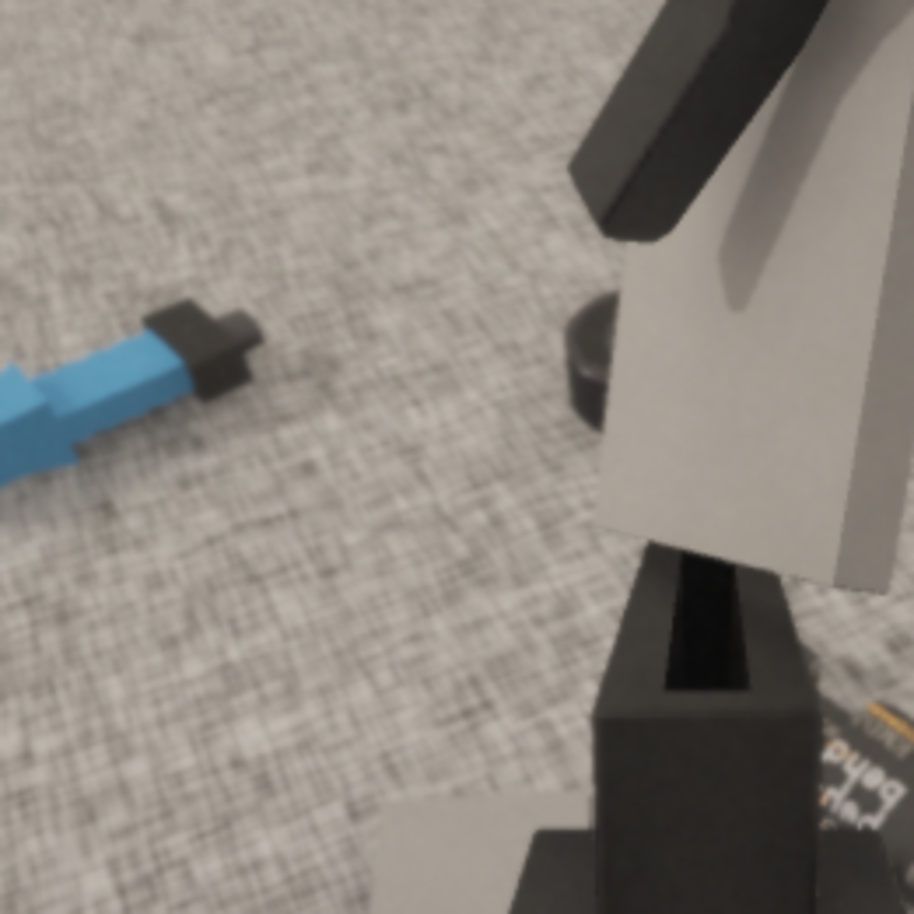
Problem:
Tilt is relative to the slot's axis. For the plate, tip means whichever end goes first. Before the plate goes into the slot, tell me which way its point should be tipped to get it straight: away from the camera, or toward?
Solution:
Away

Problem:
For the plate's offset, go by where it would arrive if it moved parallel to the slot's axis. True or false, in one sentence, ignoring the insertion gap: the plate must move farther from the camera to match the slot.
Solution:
False, it must not move farther from the camera.

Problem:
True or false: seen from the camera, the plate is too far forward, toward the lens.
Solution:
False

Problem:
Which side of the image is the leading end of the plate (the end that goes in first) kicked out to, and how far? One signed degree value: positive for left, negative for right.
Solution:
8°

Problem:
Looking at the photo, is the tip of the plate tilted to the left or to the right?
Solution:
To the left.

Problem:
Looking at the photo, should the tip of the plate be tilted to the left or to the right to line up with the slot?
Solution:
To the right.
